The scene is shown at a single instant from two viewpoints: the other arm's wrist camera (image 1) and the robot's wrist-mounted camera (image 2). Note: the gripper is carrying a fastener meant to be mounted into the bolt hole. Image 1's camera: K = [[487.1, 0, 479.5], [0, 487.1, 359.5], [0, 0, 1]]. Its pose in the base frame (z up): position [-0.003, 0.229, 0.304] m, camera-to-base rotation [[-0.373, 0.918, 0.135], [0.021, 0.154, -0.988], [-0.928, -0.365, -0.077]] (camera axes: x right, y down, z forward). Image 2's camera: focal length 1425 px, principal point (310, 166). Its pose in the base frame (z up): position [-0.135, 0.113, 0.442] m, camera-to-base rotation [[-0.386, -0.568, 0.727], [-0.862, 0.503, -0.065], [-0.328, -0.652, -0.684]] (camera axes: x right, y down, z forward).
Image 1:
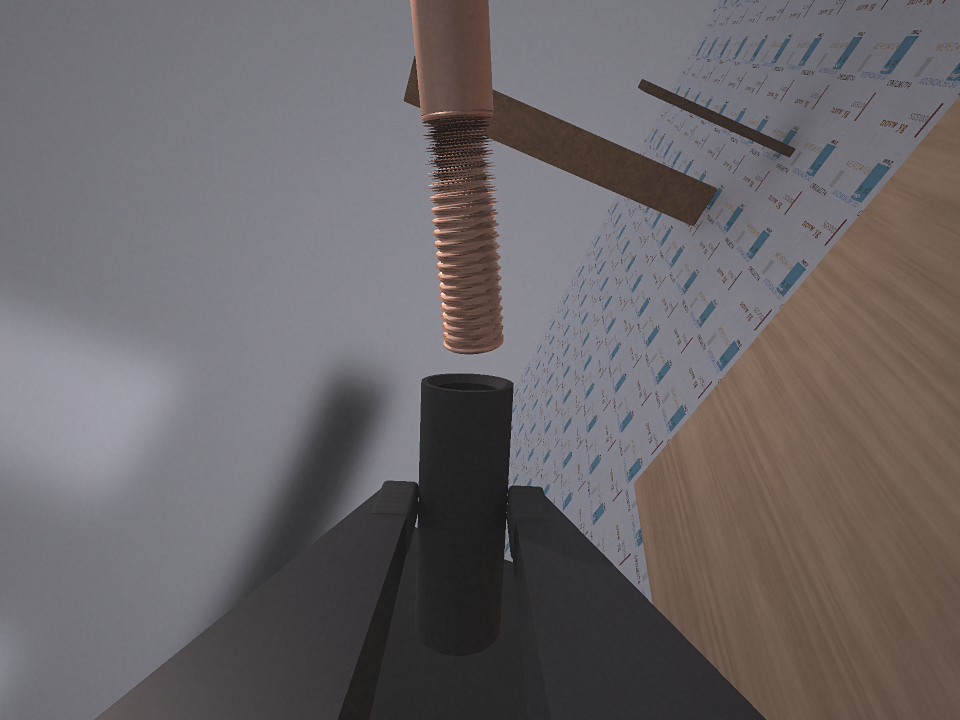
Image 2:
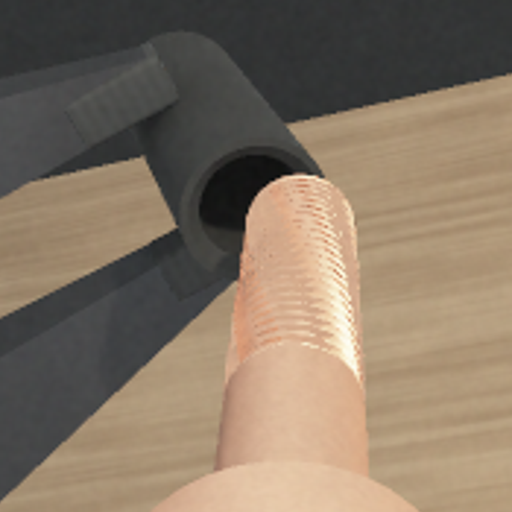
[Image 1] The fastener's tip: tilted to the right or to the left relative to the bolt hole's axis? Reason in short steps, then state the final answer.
Tip at (473, 343)
50 mm back along its center line: (458, 128)
If it were straight, that would be at (482, 137)
The difference has a component of 23.1 px to the left
At about 4.37 px/mm, that's 23.1 / 4.37 = 5.3 mm
Its rear end leans asin(5.3 / 50) = 6° that way, so its tip points to the right
Answer: Right

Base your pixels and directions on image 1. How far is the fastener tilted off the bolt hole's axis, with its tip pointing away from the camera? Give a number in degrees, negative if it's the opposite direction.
+14

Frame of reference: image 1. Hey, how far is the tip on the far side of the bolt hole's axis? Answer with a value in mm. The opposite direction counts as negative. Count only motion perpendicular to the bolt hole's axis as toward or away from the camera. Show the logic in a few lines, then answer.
Image 1: tip at (473, 343), bolt hole at (467, 381)
Image 2: tip at (300, 223), bolt hole at (255, 211)
Let g be the gap along the axis, d the offset away from image 1's camera, and s the offset to the right in image 1
s ≈ 1.1 mm
In image 1 it looks 9.8 mm out along the axis: 0.98 g + 0.2 d = 9.8
In image 2 it looks 4.5 mm across the axis (right is positive): 1.0 d - 0.05 s = 4.5
Solving: g = 9.1 mm, d = 4.6 mm
Answer: +4.6
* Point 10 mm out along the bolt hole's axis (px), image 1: (469, 342)
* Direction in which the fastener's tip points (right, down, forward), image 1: [0.06, 0.92, 0.39]
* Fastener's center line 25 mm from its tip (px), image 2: (297, 297)
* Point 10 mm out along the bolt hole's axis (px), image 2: (271, 235)
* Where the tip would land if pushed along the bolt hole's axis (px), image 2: (285, 201)
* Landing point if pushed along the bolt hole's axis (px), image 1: (472, 378)
